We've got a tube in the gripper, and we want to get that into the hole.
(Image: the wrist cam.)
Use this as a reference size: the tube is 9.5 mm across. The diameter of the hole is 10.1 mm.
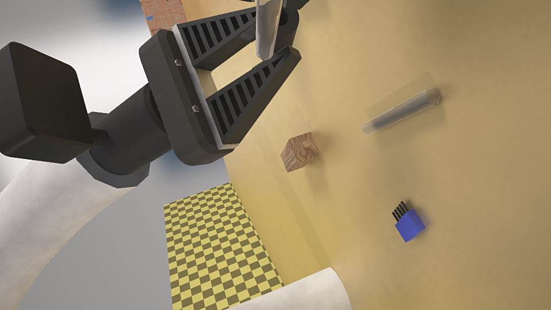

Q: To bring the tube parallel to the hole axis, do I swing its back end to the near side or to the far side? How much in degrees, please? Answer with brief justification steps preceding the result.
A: If it were straight, the tube would be seen about 25° from end-on
It's seen about 18° from end-on
Its back end leans 25 - 18 = 7° to the near side, so its leading end points to the far side
So: 7° to the far side
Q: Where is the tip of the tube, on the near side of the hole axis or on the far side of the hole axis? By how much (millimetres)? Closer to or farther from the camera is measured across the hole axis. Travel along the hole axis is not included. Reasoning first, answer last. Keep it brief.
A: Leading end at [264, 51], hole at [279, 17]
Gap along the axis ≈ 1.2 mm
Pushed straight in, it lands at [264, 52]
Its miss has a component of 37.9 px to the near side
Scale that way ≈ 1.75 px/mm
Offset = 37.9 / 1.75 = 21.7 mm
So: 21.7 mm to the near side
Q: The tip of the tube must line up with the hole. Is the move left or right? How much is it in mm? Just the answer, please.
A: 5.3 mm right
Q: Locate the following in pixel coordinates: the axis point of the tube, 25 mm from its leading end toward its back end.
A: [266, 34]
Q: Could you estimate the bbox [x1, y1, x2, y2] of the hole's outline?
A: [270, 8, 288, 25]
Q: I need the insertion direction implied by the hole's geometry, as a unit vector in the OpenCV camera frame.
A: [-0.09, 0.13, 0.99]
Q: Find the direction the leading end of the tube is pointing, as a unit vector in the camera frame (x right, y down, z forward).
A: [-0.08, 0.01, 1.00]
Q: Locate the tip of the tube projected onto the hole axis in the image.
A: [279, 15]
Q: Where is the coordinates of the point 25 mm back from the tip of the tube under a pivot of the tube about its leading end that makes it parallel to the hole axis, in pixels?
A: [267, 28]
